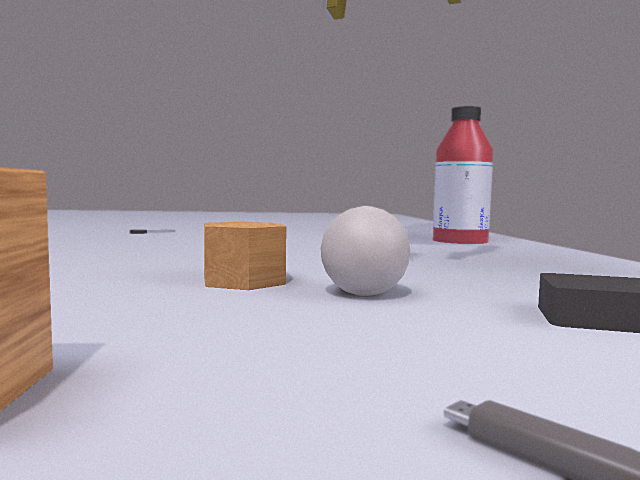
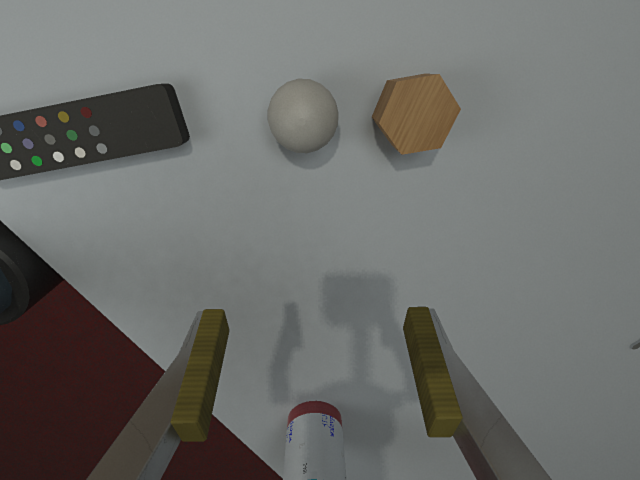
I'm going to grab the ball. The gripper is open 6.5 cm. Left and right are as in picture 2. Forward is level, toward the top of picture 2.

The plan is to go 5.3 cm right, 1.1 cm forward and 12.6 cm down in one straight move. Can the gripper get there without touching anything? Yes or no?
Yes
